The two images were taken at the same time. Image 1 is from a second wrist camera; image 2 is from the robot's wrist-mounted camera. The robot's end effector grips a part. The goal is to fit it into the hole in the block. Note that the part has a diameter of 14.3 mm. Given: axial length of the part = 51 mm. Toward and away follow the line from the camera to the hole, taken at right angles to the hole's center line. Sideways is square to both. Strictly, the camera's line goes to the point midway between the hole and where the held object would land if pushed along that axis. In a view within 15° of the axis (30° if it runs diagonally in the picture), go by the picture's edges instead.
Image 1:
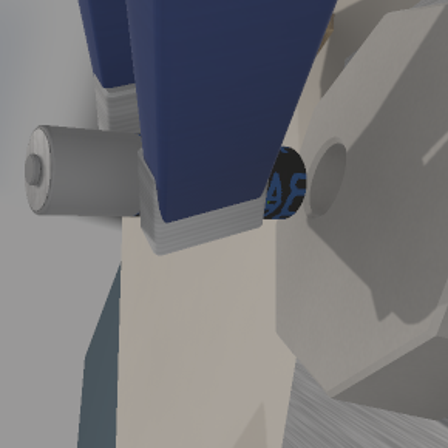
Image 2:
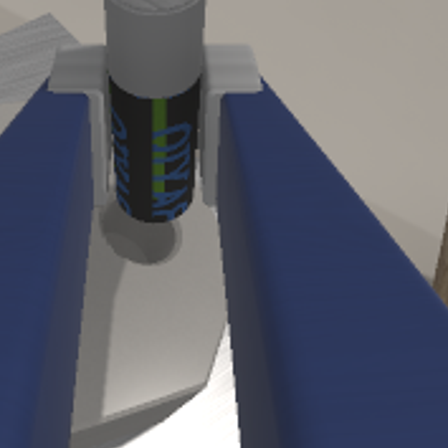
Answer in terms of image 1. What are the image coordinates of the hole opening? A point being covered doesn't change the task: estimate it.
(323, 178)
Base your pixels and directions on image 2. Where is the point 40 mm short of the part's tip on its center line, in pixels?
(154, 31)
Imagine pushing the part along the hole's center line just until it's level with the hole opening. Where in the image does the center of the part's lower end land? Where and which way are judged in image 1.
(315, 192)
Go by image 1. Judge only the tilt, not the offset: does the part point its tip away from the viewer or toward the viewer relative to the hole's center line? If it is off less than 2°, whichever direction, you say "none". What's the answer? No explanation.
Away
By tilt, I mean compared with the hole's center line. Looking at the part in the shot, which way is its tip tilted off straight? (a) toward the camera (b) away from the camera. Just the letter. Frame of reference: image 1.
b
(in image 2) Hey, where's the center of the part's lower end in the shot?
(154, 191)
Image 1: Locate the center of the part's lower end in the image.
(283, 183)
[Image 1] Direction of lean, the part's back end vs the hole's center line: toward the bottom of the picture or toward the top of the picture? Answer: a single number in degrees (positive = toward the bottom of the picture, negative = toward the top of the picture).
+10
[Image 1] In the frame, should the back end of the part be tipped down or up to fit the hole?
up
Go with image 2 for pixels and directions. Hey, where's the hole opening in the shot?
(141, 226)
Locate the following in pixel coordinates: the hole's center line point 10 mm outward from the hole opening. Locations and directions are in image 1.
(277, 164)
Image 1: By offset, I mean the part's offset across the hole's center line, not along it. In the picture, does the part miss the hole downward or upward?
It misses downward in the picture.
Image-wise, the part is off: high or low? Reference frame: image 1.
Low
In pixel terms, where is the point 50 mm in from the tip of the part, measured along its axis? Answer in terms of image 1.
(36, 170)
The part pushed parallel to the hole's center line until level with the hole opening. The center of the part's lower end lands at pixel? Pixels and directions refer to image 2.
(141, 211)
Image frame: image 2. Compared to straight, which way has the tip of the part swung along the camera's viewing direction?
Away from the camera
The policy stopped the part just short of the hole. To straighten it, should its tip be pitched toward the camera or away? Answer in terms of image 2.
Its tip should be pitched toward the camera.
